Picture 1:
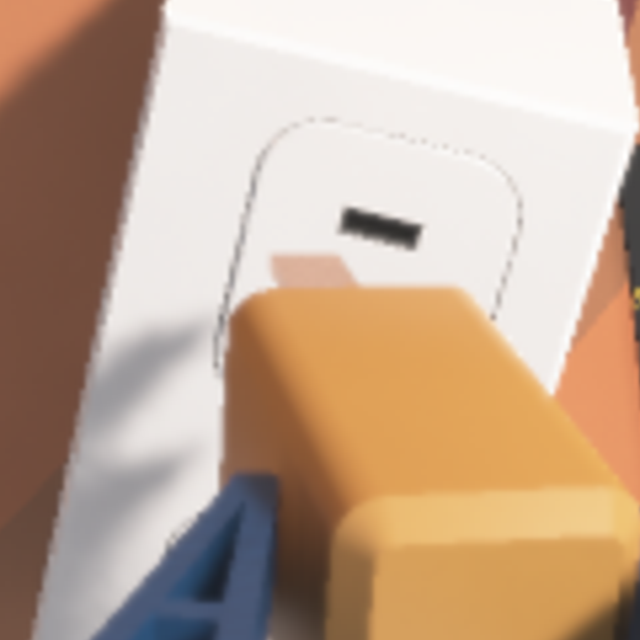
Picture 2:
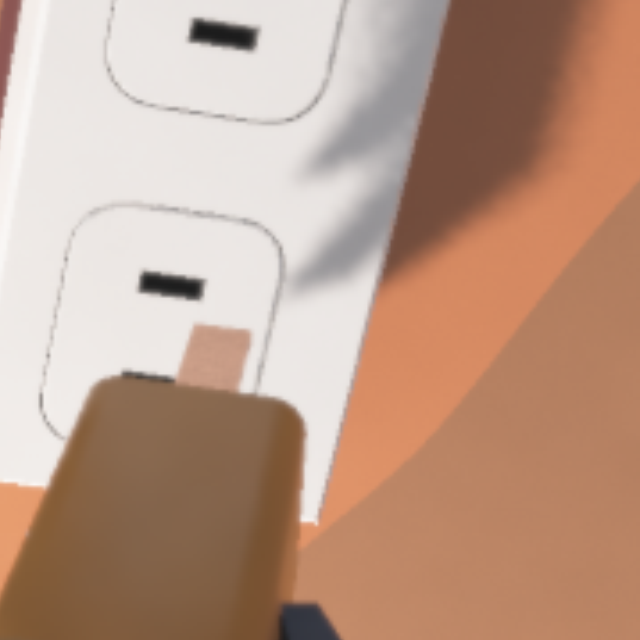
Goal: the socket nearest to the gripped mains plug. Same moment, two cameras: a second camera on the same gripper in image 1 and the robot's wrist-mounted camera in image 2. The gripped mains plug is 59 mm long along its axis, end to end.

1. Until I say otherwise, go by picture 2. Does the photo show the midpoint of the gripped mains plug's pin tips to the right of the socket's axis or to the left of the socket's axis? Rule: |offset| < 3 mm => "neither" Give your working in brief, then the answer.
Leading end at [221, 382], socket at [161, 335]
Gap along the axis ≈ 10.4 mm
Pushed straight in, it lands at [208, 340]
Its miss has a component of 43.7 px to the right
Scale that way ≈ 8.62 px/mm
Offset = 43.7 / 8.62 = 5.1 mm
So: right
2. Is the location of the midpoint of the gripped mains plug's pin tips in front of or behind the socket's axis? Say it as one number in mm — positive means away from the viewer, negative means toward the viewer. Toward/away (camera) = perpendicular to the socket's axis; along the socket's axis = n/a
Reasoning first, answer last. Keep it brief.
Picture 2: leading end at [221, 382], socket at [161, 335]
Picture 1: leading end at [298, 325], socket at [364, 288]
Let g be the gap along the axis, d the offset away from picture 2's camera, and s the offset to the right in picture 2
s ≈ 5.1 mm
In picture 2 it looks 6.4 mm out along the axis: 0.44 g + 0.9 d - 0.03 s = 6.4
In picture 1 it looks 4.0 mm out along the axis: 0.42 g - 0.86 d + 0.29 s = 4.0
Solving: g = 10.5 mm, d = 2.2 mm
So: 2.2
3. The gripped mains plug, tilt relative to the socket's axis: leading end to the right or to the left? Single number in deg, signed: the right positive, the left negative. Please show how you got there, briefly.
Leading end at [221, 382]
30 mm back along its center line: [172, 553]
If it were straight, that would be at [270, 538]
The difference has a component of 98.5 px to the left
At about 11.1 px/mm, that's 98.5 / 11.1 = 8.9 mm
Its rear end leans asin(8.9 / 30) = 17° that way, so its leading end points to the right
So: 17
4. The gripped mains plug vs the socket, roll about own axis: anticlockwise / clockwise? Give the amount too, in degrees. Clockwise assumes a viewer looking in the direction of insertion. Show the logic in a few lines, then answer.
Across its leading end, its midline runs from [192, 378] to [250, 386]
Matched to the socket, that would run from [193, 374] to [249, 390]
So it's rolled about 9° anticlockwise
So: 9° anticlockwise
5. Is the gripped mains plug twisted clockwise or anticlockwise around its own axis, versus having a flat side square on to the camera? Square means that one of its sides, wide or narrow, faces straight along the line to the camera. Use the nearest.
anticlockwise
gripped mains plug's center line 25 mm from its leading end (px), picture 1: [364, 442]
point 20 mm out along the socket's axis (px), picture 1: [352, 386]
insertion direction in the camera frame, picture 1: [0.09, -0.41, 0.91]
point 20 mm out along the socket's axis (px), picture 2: [182, 420]
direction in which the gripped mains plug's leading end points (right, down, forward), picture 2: [0.25, -0.34, 0.91]
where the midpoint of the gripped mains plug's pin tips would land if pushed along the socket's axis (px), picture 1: [307, 277]
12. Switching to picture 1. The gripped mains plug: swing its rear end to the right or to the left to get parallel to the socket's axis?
left
